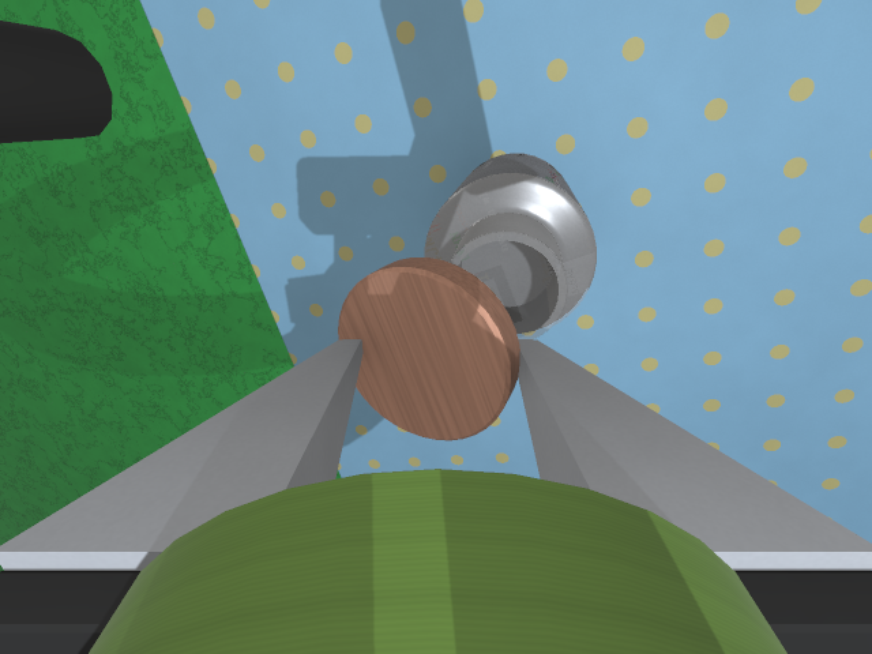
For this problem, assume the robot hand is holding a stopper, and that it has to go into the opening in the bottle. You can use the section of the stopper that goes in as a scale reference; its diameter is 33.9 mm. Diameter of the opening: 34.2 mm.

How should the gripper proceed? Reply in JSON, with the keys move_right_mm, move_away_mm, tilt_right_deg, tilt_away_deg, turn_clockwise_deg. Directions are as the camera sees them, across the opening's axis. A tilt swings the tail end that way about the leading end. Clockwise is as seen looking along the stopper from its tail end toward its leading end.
{"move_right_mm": 12.1, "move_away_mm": -4.6, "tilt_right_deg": 15, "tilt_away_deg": -1, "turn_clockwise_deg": 0}
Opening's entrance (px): x=503, y=292
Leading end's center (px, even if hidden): x=458, y=318
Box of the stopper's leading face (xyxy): [415, 272, 504, 361]
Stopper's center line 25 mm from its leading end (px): x=419, y=357
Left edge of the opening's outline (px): x=452, y=281
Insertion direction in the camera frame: [0.18, -0.42, 0.89]
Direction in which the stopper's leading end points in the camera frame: [0.43, -0.37, 0.83]
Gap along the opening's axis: 16.1 mm
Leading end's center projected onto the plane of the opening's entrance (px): x=464, y=297
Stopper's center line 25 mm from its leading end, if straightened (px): x=443, y=363
